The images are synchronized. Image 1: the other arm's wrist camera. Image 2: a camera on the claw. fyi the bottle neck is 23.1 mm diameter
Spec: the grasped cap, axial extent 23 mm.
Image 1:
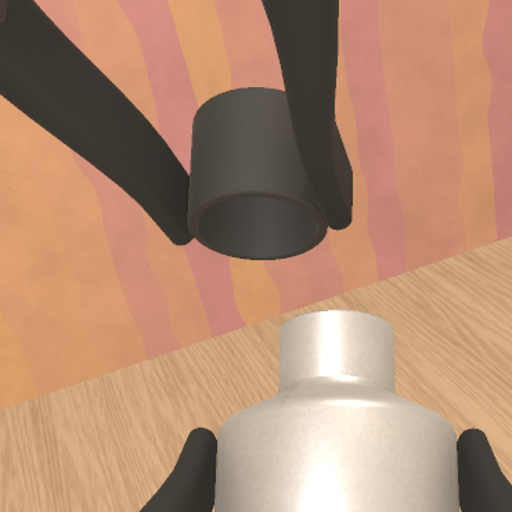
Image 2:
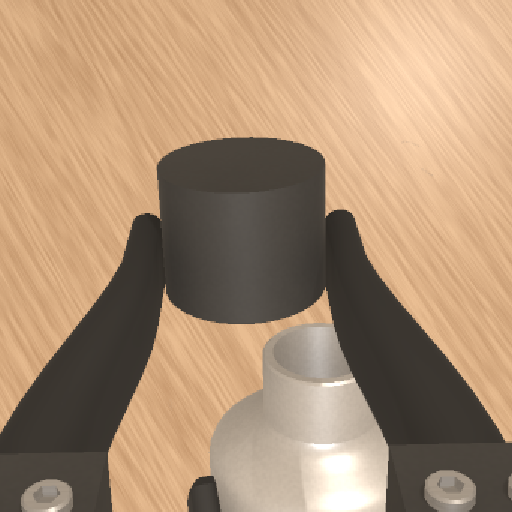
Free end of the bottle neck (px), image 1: (336, 330)
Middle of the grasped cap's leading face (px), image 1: (257, 229)
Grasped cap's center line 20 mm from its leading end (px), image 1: (260, 143)
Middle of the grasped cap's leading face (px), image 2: (245, 285)
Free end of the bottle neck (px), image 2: (321, 351)
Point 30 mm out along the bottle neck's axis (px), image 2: (322, 209)
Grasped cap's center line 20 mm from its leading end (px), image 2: (241, 179)
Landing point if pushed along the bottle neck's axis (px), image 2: (248, 380)
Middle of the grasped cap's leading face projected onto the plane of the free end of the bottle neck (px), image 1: (254, 319)

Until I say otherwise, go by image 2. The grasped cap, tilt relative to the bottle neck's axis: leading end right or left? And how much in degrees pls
Right, 1°

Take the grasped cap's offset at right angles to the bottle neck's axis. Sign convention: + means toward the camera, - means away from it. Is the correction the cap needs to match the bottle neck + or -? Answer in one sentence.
The correction is -.

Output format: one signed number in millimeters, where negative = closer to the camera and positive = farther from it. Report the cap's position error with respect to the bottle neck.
-9.9

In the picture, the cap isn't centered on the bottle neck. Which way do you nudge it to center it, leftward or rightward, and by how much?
Rightward, 14.0 mm

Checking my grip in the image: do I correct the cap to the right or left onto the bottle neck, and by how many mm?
Right, 14.0 mm

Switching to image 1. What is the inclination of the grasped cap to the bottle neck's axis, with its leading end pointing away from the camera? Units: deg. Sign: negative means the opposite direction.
0

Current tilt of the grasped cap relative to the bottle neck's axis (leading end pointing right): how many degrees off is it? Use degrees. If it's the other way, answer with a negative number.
0
